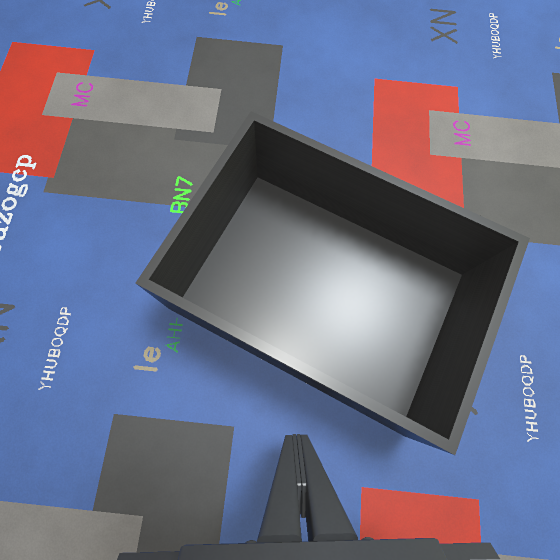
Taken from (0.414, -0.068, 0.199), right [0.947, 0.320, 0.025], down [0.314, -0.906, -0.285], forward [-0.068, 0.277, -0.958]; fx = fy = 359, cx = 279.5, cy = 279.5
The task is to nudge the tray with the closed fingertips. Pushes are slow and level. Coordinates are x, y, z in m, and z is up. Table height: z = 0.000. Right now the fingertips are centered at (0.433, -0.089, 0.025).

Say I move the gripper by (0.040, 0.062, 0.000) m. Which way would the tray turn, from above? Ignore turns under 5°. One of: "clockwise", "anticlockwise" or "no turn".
anticlockwise
